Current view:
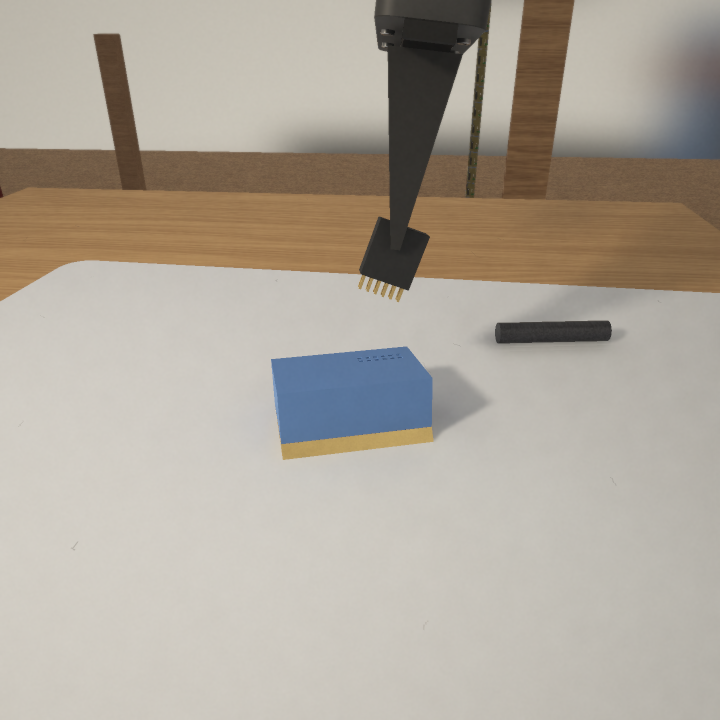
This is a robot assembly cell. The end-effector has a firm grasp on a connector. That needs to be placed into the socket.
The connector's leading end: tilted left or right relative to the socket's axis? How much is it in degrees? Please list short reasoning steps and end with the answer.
Leading end at x=378, y=294
10 mm back along its center line: x=386, y=272
If it were straight, that would be at x=377, y=271
The difference has a component of 8.6 px right
At about 2.35 px/mm, that's 8.6 / 2.35 = 3.7 mm
Its rear end leans asin(3.7 / 10) = 22° that way, so its leading end points left
So: Left, 22°

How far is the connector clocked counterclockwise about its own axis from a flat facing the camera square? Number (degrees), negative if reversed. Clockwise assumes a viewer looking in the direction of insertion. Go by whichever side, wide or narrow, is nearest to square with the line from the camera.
11

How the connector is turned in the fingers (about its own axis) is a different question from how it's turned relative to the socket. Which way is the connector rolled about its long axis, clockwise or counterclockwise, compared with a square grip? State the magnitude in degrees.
Counterclockwise, 7°

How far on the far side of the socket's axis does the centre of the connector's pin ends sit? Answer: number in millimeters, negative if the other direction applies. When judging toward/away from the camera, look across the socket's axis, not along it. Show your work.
Leading end at x=378, y=294, socket at x=380, y=357
Gap along the axis ≈ 27.6 mm
Pushed straight in, it lands at x=379, y=354
Its miss has a component of 3.7 px away from the camera
Scale that way ≈ 0.8 px/mm
Offset = 3.7 / 0.8 = 4.6 mm
So: 4.6

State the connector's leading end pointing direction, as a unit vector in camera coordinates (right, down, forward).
[-0.34, 0.89, 0.31]

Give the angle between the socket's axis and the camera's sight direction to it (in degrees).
69°

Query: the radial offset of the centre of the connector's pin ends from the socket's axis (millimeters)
4.6 mm
